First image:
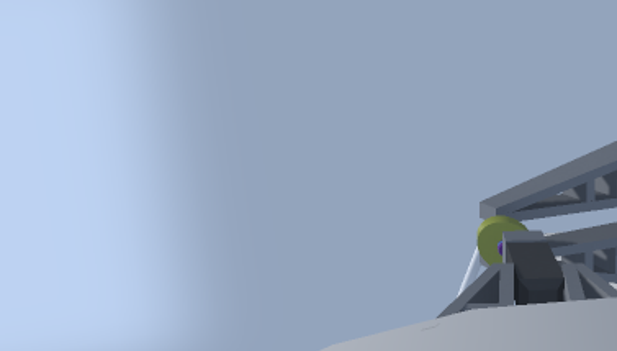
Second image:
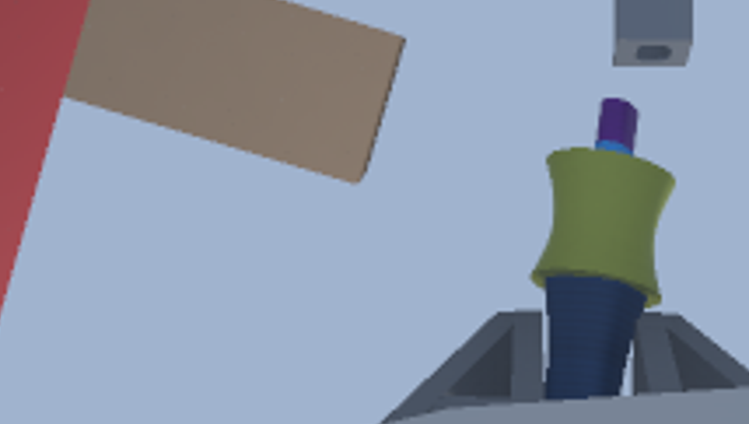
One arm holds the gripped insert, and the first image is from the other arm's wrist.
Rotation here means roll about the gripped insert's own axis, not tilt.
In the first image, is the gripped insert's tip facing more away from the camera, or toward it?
Toward
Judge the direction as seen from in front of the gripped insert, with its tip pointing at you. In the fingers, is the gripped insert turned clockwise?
Yes
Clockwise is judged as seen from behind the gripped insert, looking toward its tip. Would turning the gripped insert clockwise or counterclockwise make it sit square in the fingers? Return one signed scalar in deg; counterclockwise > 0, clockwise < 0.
-27
